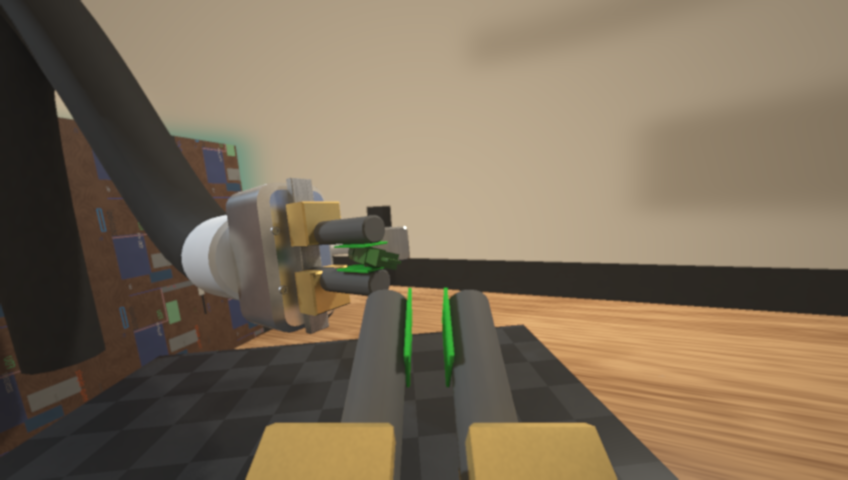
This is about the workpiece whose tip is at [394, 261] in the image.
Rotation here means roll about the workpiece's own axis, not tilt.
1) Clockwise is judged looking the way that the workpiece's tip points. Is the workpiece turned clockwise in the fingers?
no

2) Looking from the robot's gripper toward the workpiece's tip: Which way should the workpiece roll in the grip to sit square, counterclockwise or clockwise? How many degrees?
clockwise, 19°
